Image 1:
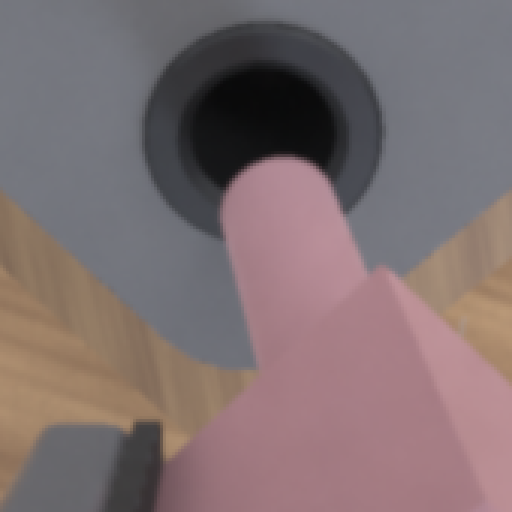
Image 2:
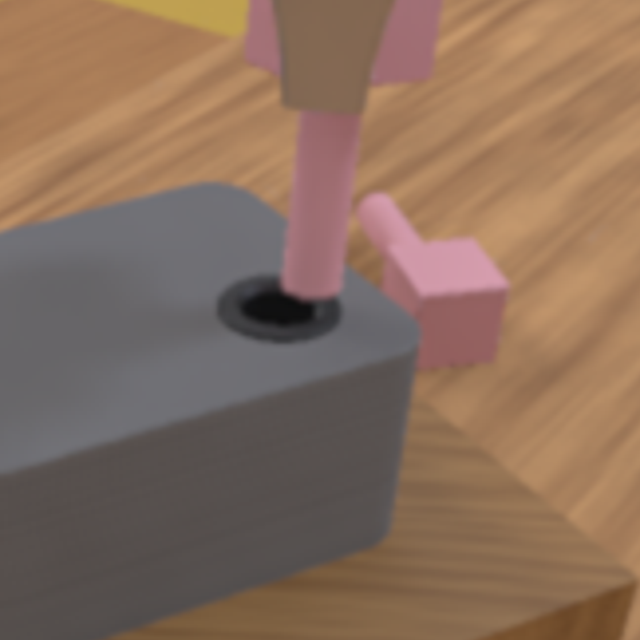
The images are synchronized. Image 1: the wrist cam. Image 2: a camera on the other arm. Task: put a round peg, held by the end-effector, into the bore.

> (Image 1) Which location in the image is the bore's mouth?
(263, 140)
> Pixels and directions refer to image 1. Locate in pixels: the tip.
(277, 206)
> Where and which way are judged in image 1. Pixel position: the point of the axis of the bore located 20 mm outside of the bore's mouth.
(259, 273)
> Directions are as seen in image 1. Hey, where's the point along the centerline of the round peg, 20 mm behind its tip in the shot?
(324, 349)
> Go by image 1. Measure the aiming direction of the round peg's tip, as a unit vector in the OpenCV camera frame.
[-0.24, -0.27, 0.93]
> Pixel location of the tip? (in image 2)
(310, 289)
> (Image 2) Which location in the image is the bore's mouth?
(279, 303)
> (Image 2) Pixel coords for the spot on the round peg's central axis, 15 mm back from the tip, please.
(321, 192)
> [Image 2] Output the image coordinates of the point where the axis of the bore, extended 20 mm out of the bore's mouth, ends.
(289, 182)
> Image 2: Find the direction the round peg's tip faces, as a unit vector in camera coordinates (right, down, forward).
[0.00, 0.87, 0.49]
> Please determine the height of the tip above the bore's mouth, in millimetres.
2.5
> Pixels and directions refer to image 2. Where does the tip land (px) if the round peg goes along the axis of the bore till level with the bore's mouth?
(309, 303)
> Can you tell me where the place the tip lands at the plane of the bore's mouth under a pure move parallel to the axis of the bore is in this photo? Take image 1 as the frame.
(277, 191)
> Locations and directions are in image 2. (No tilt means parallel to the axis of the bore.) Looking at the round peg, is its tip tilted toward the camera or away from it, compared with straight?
toward
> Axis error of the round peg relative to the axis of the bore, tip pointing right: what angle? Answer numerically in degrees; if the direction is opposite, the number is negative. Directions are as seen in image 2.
-0.8
